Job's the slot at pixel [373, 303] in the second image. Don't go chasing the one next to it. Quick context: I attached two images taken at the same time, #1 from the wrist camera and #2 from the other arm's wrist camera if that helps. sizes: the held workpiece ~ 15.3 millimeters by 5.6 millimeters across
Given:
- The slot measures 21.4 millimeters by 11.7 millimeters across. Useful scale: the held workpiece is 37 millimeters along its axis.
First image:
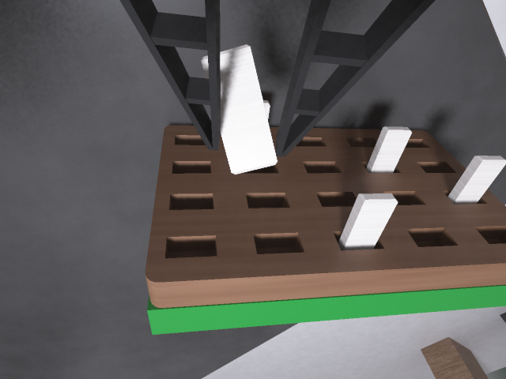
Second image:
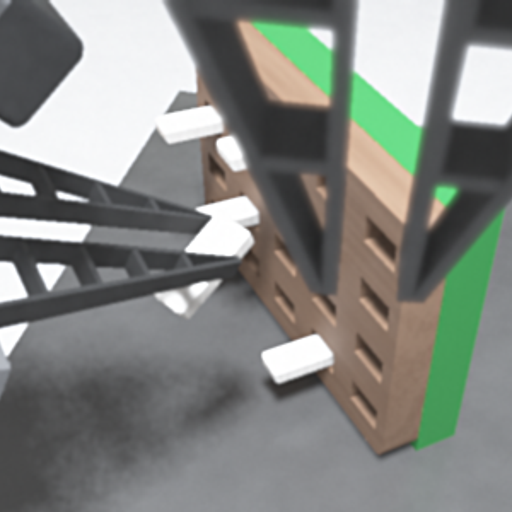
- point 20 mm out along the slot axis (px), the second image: (329, 318)

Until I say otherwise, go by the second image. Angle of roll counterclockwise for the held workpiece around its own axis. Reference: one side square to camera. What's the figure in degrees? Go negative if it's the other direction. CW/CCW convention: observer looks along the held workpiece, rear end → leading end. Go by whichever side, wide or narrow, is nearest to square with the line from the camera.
+35
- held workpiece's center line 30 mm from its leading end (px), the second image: (182, 290)
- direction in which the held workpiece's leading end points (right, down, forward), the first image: [0.25, 0.94, 0.23]

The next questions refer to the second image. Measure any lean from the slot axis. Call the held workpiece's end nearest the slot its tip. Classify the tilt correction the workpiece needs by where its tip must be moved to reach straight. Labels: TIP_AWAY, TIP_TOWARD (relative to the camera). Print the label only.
TIP_AWAY
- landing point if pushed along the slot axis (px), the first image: (243, 257)

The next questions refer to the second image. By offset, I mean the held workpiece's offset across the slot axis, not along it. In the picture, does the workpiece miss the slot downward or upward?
It misses upward in the picture.
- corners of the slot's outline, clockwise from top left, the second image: (361, 276), (389, 308), (386, 331), (359, 299)

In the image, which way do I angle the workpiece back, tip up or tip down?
Tip down

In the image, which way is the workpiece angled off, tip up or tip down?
Tip up

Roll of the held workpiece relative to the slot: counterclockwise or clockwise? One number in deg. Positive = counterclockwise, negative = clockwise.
-9
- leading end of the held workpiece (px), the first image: (255, 168)
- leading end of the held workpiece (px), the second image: (237, 226)
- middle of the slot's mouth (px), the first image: (191, 201)
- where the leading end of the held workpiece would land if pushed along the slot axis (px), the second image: (351, 196)

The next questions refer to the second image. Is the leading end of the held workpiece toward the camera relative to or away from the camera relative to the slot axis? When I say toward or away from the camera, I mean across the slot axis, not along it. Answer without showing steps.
toward

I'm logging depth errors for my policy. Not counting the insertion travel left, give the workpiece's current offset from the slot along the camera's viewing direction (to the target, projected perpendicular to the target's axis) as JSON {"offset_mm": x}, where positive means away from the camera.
{"offset_mm": -7.4}
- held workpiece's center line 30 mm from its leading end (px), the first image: (231, 76)
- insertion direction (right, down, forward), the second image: [0.86, -0.33, 0.40]
